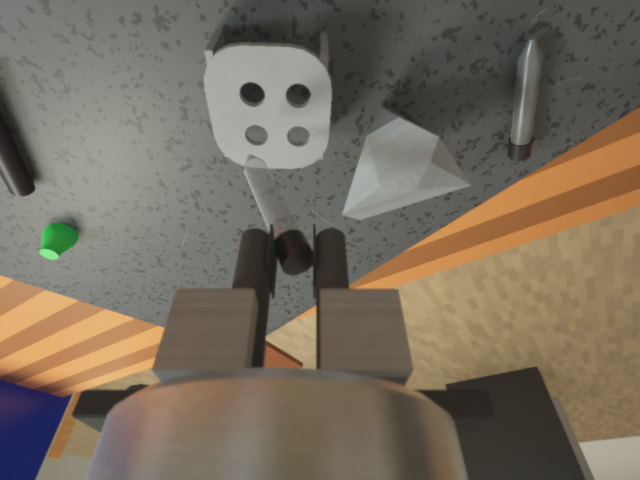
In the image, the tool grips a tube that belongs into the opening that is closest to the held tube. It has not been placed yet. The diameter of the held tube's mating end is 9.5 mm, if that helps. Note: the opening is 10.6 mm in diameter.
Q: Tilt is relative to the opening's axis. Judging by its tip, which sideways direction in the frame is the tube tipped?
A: Left
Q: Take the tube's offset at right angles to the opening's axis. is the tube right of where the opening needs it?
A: no
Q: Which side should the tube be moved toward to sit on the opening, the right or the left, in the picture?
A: right
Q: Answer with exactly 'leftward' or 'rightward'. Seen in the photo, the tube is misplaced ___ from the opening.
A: leftward
